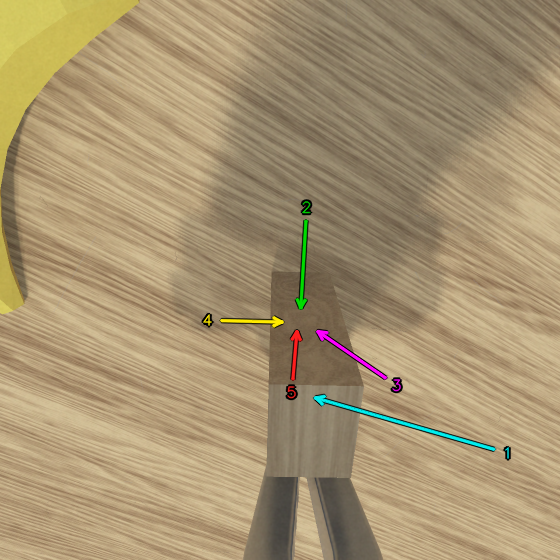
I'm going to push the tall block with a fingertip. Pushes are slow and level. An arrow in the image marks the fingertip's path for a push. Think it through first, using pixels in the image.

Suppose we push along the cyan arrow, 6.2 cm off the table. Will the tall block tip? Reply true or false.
Center of mass: (303, 355)
Path: (493, 449) to (315, 398)
The push is 6.2 cm up, and the edge of the base is 1.2 cm past the center of mass.
Tipping takes table friction over about 0.2, and most tables have more.
Answer: true
